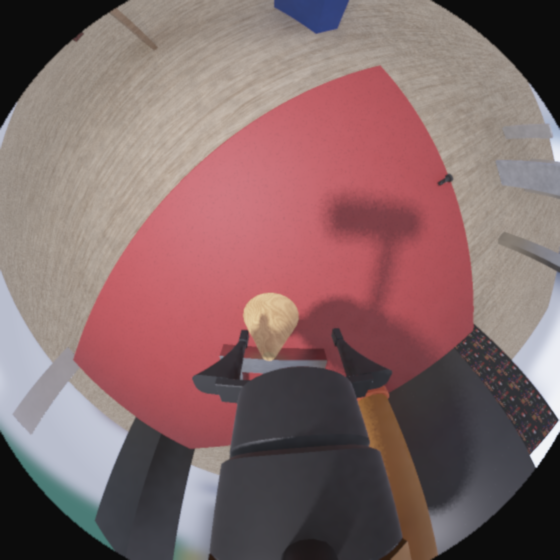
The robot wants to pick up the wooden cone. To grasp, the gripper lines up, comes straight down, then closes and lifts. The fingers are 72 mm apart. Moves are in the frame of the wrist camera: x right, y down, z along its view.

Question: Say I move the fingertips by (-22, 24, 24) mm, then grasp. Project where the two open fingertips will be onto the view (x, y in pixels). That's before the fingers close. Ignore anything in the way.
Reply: (231, 348) and (303, 349)

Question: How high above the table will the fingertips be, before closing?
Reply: 58 mm

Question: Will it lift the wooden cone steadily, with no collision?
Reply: Yes

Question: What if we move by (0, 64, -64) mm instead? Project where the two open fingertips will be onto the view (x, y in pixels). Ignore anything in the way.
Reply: (240, 441) and (345, 437)

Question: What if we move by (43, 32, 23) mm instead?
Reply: (296, 357) and (362, 352)

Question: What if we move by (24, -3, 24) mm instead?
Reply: (277, 324) and (348, 322)

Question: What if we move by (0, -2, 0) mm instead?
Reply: (249, 331) and (332, 329)
